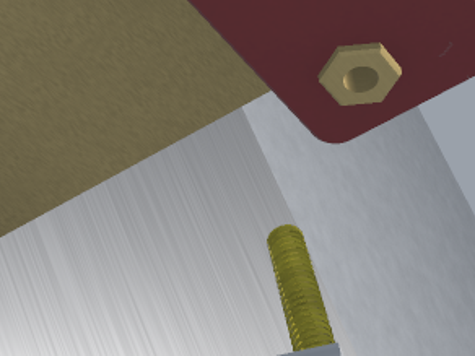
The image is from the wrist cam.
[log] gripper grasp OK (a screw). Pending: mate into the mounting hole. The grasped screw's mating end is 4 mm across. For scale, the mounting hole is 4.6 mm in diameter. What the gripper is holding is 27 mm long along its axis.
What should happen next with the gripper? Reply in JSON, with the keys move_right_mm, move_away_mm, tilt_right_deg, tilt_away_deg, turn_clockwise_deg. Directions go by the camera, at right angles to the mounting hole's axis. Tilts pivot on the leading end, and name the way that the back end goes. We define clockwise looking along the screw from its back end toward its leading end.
{"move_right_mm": 11.8, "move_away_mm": 6.0, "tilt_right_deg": -7, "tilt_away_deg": 7, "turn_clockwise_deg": 0}
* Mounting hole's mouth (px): [361, 79]
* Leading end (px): [284, 238]
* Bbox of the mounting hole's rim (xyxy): [343, 66, 378, 92]
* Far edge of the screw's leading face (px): [287, 251]
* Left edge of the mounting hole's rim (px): [343, 82]
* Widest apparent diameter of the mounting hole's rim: 35 px
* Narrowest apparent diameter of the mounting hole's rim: 26 px
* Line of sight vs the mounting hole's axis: 44°
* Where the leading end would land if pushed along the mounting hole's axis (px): [265, 59]
